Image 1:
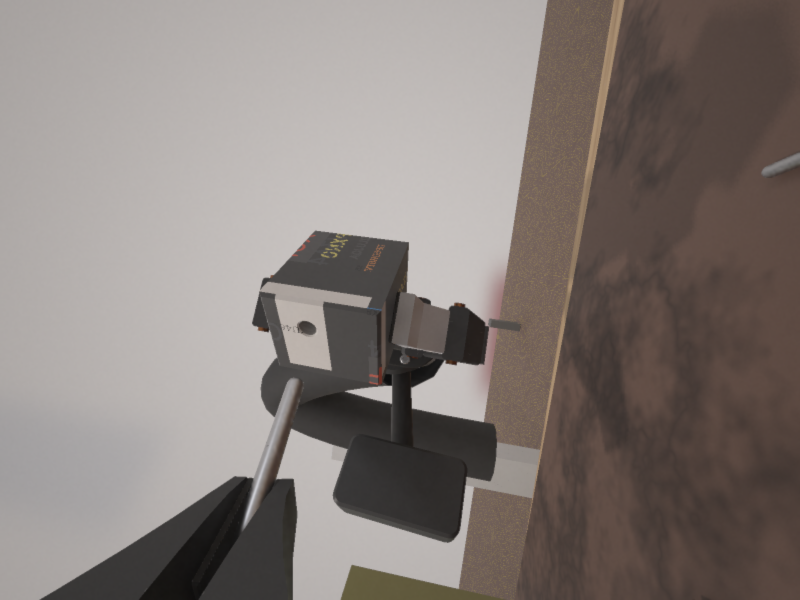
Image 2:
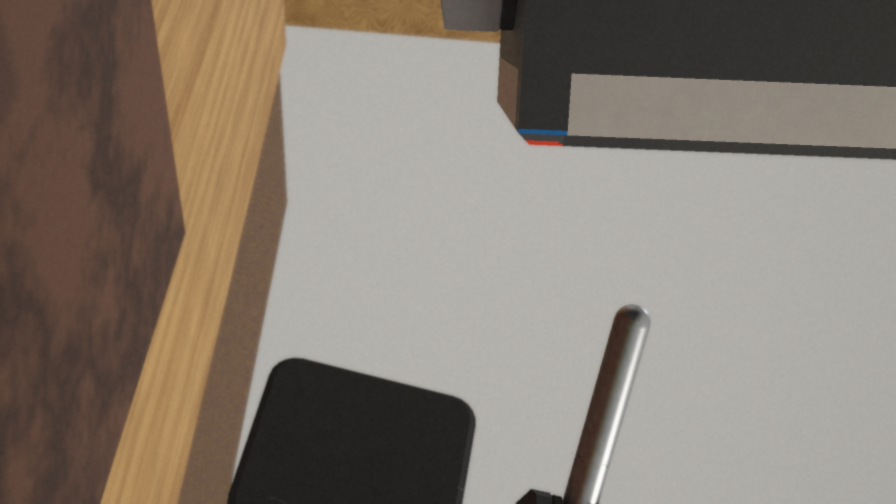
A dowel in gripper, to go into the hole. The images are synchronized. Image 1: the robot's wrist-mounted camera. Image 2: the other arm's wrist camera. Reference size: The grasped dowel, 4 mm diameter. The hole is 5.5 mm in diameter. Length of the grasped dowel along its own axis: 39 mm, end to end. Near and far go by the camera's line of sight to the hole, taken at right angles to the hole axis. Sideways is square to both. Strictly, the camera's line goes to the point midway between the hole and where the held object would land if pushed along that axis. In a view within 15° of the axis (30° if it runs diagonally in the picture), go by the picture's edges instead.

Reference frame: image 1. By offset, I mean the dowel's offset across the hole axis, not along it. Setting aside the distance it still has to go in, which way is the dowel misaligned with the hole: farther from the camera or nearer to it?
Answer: Nearer

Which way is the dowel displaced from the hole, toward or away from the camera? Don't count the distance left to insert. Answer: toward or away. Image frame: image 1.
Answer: toward

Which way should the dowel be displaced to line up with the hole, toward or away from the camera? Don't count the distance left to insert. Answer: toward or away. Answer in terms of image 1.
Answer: away

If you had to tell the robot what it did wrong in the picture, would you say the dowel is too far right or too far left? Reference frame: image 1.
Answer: I'd say it's too far right.

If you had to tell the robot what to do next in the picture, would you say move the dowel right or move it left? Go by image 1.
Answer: I'd say move it left.

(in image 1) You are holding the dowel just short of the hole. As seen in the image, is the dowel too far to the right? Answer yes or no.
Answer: Yes

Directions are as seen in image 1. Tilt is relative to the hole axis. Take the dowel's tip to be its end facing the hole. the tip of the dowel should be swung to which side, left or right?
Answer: right
